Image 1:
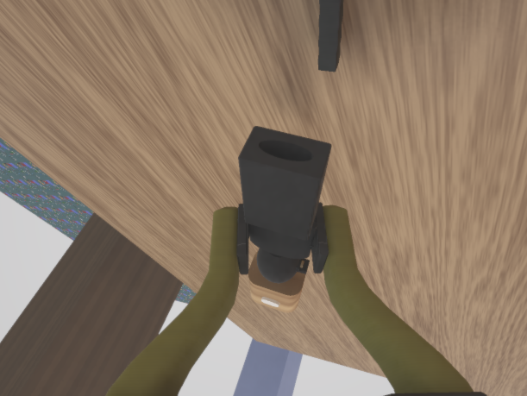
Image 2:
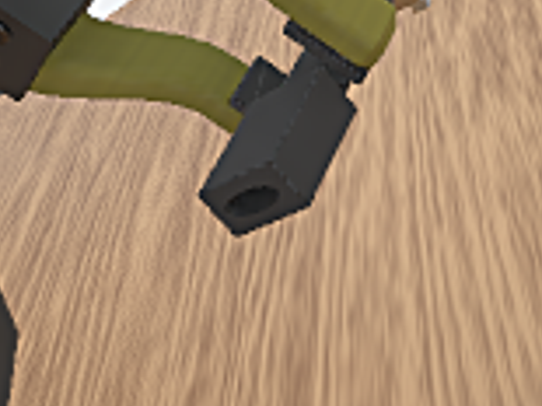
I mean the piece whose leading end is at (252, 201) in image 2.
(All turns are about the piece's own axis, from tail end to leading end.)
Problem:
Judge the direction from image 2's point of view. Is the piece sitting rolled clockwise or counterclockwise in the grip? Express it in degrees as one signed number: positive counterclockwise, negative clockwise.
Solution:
-20
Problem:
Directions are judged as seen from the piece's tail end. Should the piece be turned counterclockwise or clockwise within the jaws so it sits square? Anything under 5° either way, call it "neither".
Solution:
Clockwise
